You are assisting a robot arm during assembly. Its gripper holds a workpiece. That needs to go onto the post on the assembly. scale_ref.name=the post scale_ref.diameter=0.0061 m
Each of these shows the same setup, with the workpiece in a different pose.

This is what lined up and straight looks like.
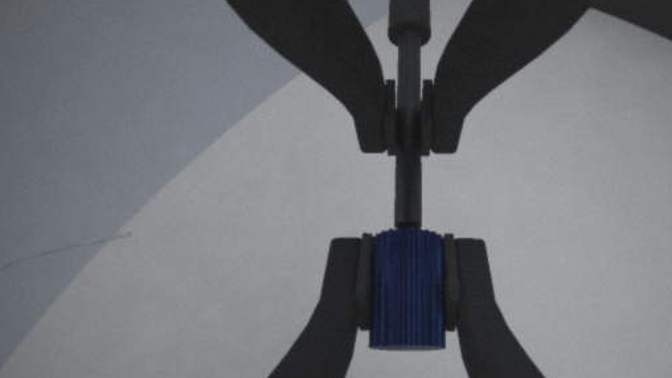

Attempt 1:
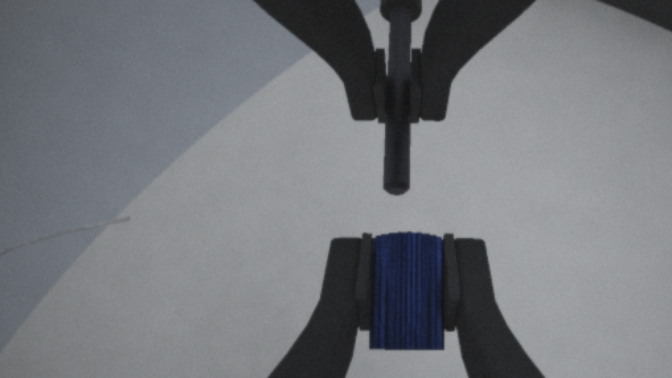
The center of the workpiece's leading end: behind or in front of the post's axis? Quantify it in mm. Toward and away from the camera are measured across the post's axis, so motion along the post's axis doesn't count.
Behind, 0.3 mm
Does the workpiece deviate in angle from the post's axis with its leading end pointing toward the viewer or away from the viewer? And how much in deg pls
Toward, 3°

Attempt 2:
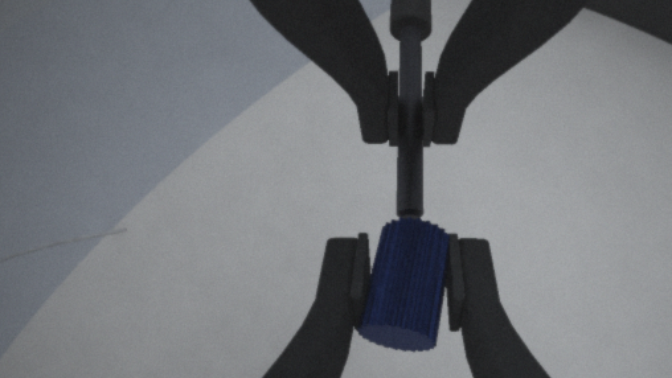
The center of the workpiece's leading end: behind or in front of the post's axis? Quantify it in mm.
In front, 0.2 mm
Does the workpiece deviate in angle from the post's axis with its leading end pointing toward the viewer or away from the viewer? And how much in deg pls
Away, 12°

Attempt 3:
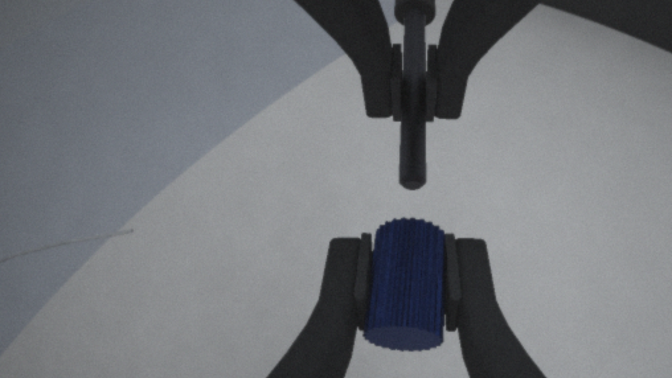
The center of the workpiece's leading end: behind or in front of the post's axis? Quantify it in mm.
Behind, 3.4 mm
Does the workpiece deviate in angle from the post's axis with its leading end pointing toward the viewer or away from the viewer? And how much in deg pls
Away, 10°

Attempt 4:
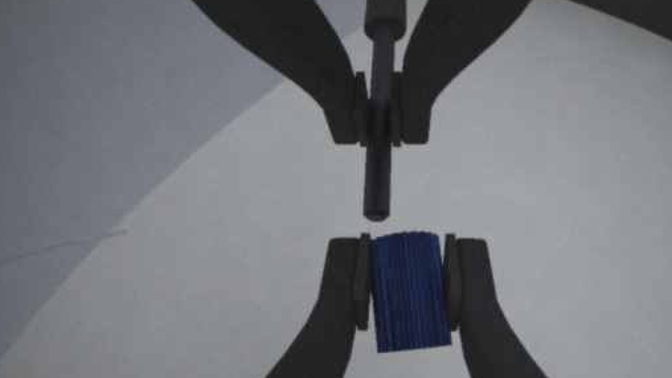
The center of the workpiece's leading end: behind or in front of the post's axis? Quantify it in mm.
In front, 0.9 mm
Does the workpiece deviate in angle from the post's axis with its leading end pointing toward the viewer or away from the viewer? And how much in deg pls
Toward, 4°

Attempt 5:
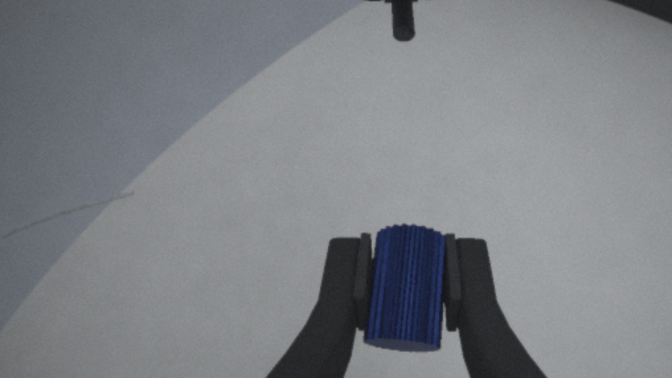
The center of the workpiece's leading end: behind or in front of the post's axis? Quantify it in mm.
Behind, 4.3 mm
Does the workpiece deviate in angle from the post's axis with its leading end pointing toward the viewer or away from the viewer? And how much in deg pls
Away, 4°

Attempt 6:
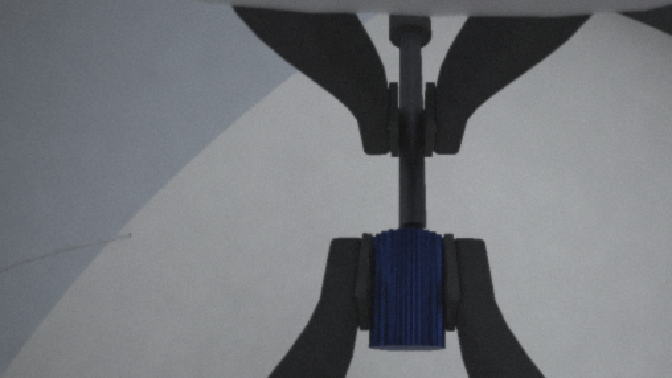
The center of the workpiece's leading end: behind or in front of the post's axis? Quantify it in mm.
In front, 1.7 mm
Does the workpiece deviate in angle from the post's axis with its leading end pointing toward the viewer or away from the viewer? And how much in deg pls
Away, 1°

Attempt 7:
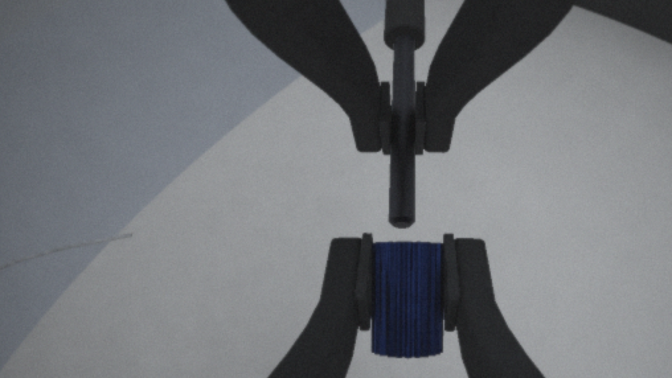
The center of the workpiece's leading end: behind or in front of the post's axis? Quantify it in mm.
In front, 3.7 mm
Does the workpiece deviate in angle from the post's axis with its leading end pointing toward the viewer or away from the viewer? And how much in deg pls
Toward, 15°
